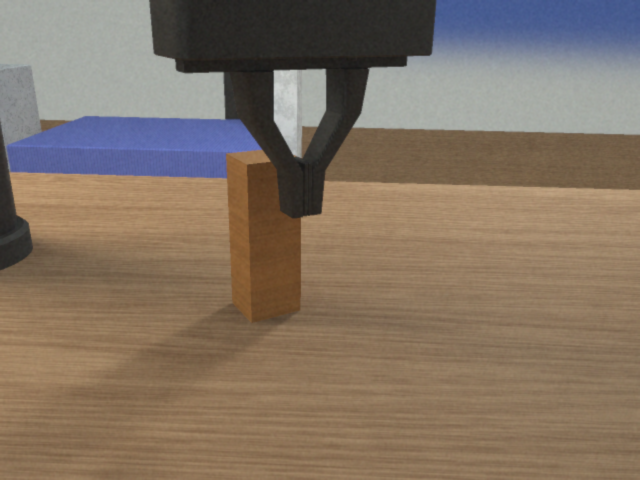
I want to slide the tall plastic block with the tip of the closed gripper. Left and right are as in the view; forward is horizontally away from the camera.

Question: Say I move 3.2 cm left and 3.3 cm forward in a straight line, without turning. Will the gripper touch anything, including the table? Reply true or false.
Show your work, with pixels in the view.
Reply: Path of the gripper's tip: (300, 212) to (245, 192)
Height above the table: 7.1 cm to 7.1 cm
After 1.9 cm, a finger hits the tall plastic block at (269, 199).
Answer: true
